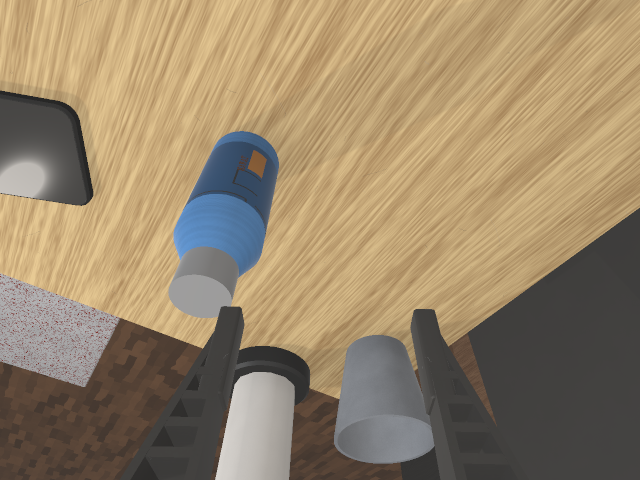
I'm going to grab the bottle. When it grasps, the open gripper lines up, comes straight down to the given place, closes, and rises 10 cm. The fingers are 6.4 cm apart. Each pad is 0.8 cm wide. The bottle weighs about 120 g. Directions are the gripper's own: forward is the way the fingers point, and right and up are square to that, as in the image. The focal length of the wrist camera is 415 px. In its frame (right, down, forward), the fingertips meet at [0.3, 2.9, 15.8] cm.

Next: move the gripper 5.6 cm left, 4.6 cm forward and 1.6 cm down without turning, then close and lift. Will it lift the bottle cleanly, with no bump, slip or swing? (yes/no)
yes
